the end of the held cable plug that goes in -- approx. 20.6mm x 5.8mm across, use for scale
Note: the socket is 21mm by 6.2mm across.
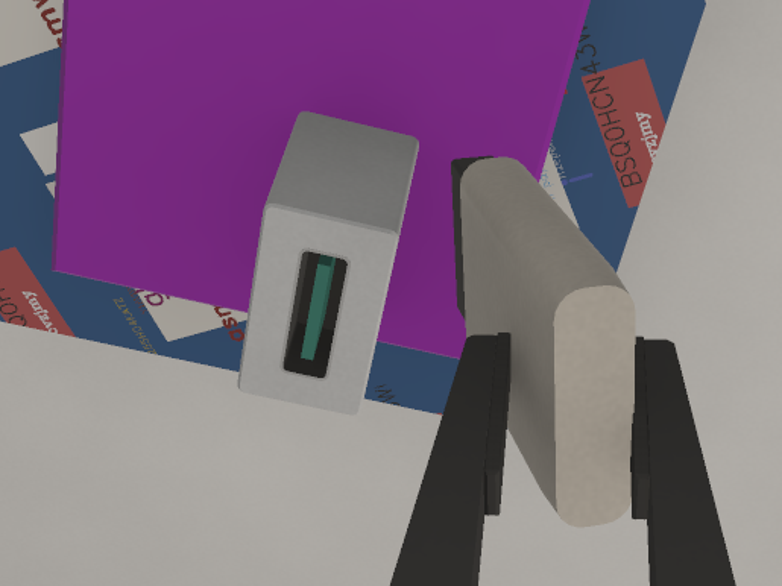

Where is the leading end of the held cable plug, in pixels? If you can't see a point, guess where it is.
(475, 233)
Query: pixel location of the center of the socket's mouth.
(314, 316)
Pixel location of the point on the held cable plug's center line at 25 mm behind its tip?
(523, 304)
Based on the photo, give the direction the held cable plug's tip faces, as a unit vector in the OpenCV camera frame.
[-0.27, -0.41, 0.87]
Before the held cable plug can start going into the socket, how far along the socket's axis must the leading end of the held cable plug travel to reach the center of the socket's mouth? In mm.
3.0 mm
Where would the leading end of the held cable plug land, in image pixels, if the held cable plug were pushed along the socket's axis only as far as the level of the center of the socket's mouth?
(477, 221)
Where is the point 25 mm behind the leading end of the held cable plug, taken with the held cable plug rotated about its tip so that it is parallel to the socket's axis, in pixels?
(459, 349)
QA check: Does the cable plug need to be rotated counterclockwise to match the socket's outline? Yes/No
No
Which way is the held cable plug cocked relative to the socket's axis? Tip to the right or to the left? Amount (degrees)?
left, 14 degrees
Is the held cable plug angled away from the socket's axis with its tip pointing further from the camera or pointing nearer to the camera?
further
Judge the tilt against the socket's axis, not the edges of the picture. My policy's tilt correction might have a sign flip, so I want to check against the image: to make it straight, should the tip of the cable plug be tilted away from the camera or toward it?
The tip should be tilted toward the camera.
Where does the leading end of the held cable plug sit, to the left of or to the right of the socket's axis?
right
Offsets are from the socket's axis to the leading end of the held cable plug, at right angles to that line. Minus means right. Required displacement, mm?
18.5 mm
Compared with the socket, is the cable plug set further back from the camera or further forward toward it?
Further forward
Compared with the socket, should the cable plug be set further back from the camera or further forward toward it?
Further back
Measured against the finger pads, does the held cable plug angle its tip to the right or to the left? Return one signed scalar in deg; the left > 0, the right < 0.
+17
